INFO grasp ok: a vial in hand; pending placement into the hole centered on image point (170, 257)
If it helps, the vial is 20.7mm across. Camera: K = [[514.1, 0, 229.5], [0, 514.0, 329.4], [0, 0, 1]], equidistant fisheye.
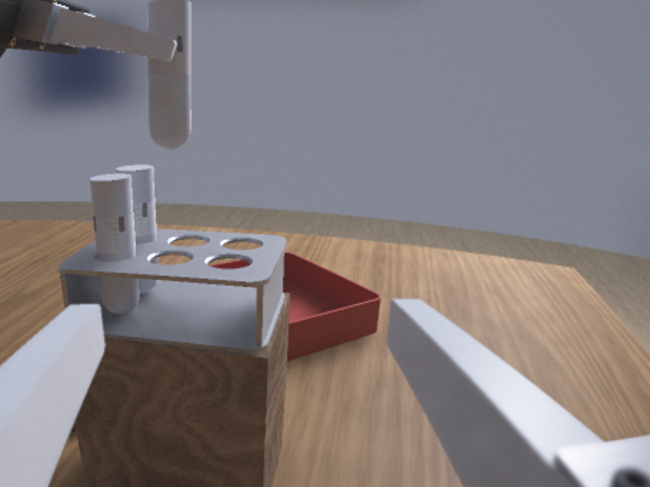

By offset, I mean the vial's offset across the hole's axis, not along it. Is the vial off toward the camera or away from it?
away
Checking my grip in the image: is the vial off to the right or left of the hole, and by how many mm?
Right, 2.2 mm
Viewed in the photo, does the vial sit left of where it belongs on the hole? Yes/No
No
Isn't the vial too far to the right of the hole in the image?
Yes
